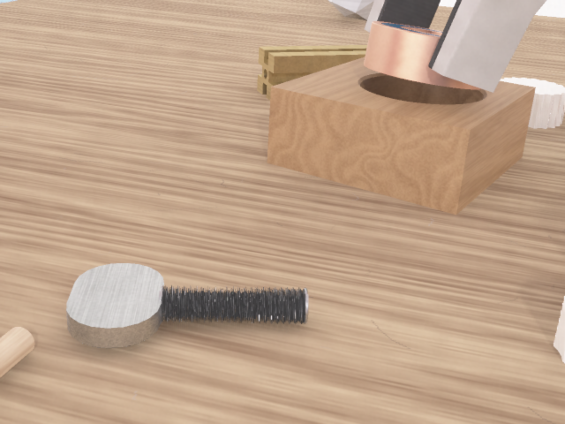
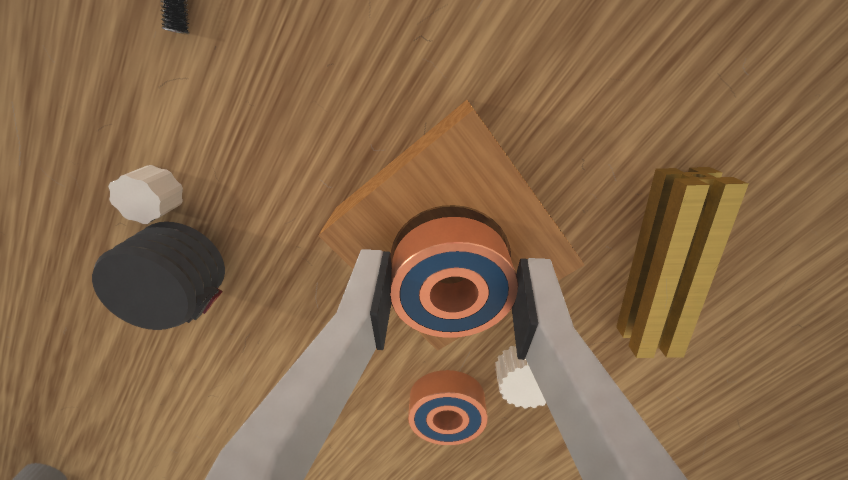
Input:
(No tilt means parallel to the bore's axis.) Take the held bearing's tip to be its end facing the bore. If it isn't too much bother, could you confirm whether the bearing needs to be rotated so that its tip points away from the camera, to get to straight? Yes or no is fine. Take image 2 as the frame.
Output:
Yes

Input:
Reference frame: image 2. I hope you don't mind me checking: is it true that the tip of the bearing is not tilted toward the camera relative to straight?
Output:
No

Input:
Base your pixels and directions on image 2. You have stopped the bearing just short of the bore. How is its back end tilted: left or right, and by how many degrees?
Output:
Right, 2.1°

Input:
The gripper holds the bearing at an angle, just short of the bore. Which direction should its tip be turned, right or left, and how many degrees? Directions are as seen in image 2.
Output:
Right, 2.1 degrees
